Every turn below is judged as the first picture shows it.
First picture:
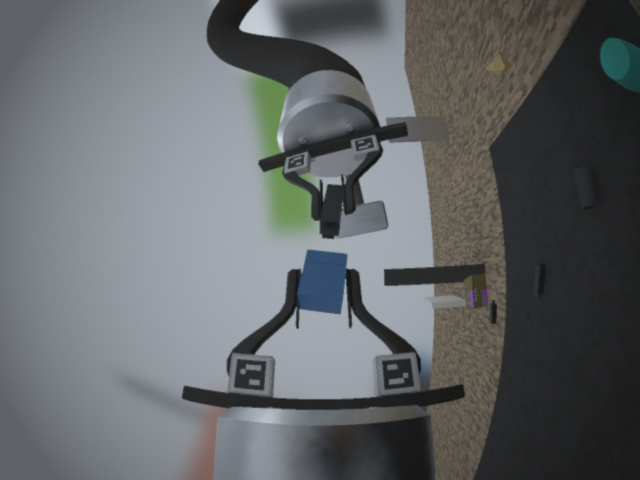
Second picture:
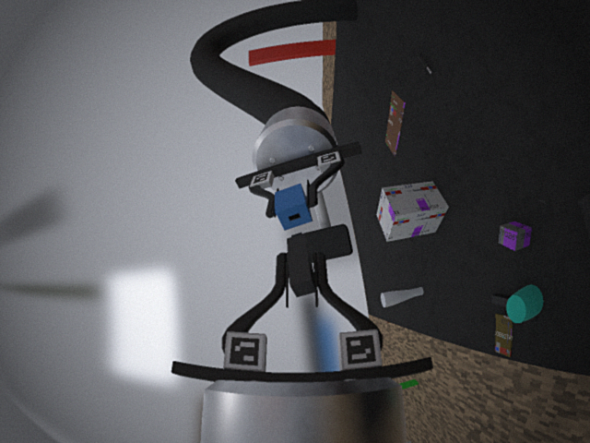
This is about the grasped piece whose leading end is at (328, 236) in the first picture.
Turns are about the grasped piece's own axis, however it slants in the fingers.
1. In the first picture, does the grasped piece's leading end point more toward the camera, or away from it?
Toward

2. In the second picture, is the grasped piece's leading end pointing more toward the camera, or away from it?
Away

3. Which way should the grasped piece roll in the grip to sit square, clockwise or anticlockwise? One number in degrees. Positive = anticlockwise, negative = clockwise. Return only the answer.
18
